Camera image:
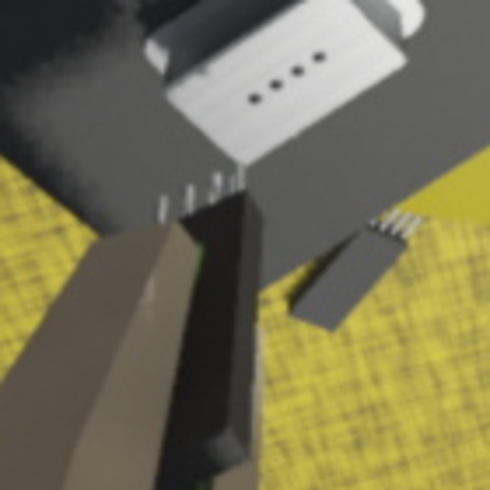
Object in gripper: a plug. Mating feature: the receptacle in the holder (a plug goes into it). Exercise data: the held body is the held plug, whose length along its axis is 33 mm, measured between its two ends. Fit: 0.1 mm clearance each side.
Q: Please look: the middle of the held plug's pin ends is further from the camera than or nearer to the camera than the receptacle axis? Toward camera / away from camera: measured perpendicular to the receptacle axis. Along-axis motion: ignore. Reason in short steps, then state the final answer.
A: Tip at (201, 183), receptacle at (286, 78)
Gap along the axis ≈ 8.8 mm
Pushed straight in, it lands at (205, 116)
Its miss has a component of 35.2 px further from the camera
Scale that way ≈ 8.17 px/mm
Offset = 35.2 / 8.17 = 4.3 mm
So: further

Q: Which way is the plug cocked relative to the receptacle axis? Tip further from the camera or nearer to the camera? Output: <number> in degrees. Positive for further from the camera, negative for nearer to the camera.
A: 8

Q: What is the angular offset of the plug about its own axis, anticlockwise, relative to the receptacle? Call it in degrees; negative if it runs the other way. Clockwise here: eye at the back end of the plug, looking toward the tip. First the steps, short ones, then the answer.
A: Across its tip, its midline runs from (158, 203) to (244, 164)
Matched to the receptacle, that would run from (163, 209) to (239, 157)
So it's rolled about 12° clockwise
So: -12

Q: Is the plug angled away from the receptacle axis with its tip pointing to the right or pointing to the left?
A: right

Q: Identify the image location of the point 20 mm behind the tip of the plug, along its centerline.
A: (181, 345)

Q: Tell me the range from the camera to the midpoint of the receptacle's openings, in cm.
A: 14.4 cm

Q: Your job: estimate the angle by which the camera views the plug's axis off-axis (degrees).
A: 36

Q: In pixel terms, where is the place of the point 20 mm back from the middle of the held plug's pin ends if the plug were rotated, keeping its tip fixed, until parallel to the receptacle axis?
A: (189, 371)
